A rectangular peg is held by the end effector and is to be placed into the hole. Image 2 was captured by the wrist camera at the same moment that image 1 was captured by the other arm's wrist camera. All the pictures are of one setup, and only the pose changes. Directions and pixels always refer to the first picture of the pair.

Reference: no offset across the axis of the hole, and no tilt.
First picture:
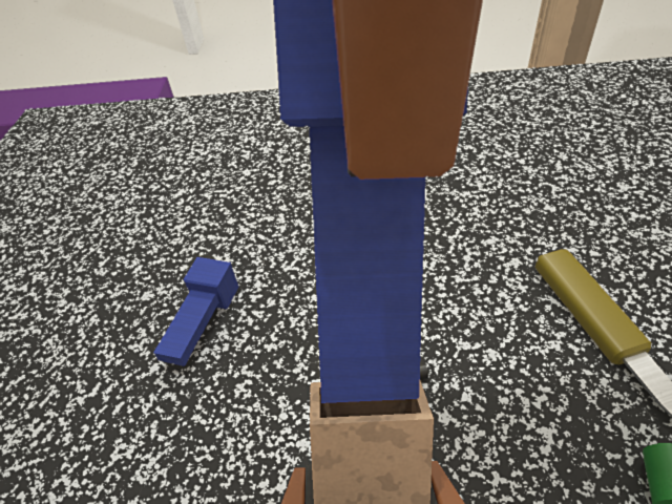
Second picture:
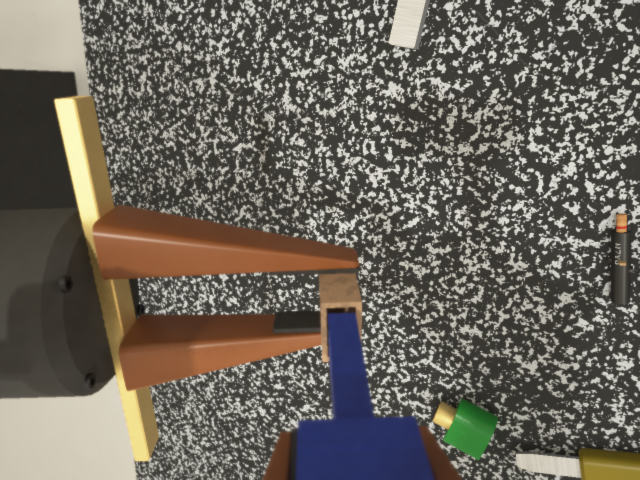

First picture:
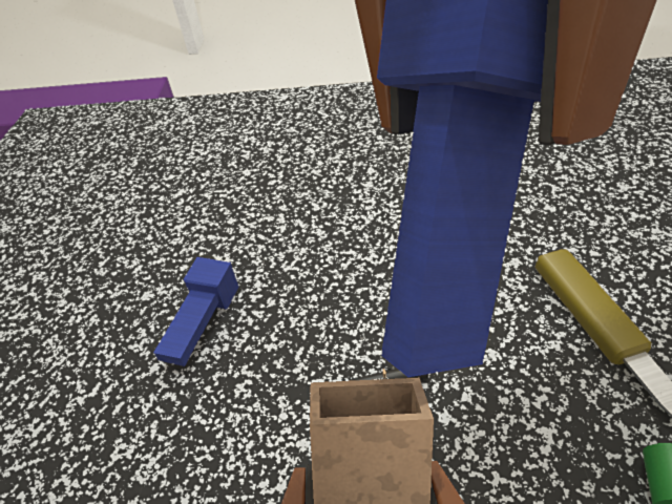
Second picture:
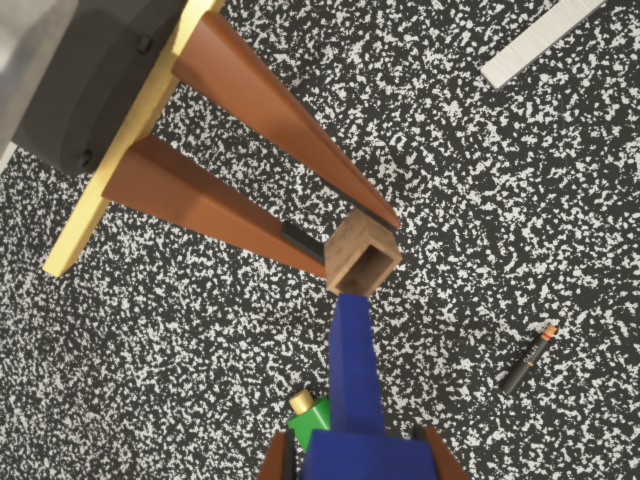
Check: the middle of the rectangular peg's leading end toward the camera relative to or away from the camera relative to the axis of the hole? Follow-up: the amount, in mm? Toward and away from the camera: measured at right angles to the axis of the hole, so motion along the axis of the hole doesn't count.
away, 3.8 mm

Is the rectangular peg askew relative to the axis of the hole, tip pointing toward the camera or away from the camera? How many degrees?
toward, 5.9 degrees

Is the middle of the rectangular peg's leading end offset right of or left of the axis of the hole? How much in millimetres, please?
right, 10.9 mm

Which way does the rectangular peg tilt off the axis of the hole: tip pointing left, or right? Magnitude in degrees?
left, 7.2 degrees

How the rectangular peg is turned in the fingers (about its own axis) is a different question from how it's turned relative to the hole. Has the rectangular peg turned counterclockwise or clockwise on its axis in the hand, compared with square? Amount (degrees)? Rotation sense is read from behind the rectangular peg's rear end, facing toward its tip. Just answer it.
clockwise, 11.6 degrees

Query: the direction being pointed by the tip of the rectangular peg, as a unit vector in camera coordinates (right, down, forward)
[-0.11, 0.97, 0.24]

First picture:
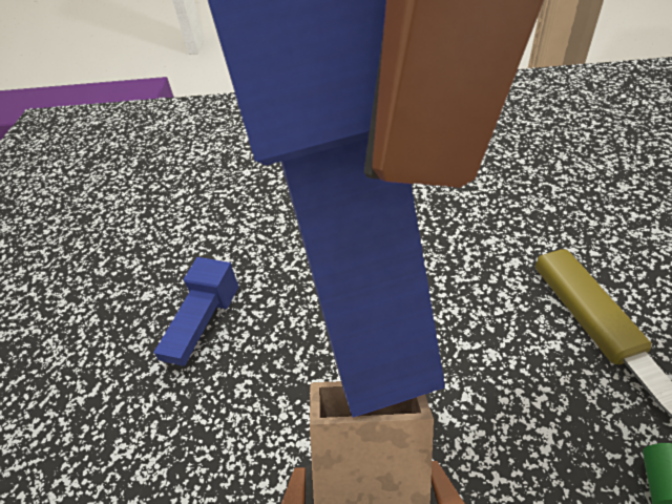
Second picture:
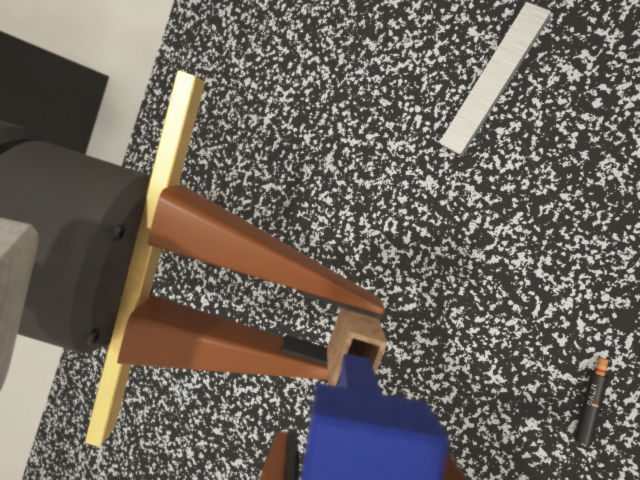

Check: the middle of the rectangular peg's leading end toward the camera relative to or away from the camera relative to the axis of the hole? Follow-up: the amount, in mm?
0.0 mm

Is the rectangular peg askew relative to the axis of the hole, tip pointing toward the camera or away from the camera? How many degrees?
away, 6.5 degrees

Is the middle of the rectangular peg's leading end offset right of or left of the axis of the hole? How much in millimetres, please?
right, 4.1 mm

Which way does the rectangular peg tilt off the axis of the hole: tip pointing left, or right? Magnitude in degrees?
right, 10.5 degrees

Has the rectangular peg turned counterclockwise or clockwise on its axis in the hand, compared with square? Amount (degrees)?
clockwise, 11.3 degrees

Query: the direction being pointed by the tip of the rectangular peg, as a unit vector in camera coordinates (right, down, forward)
[0.22, 0.89, 0.40]
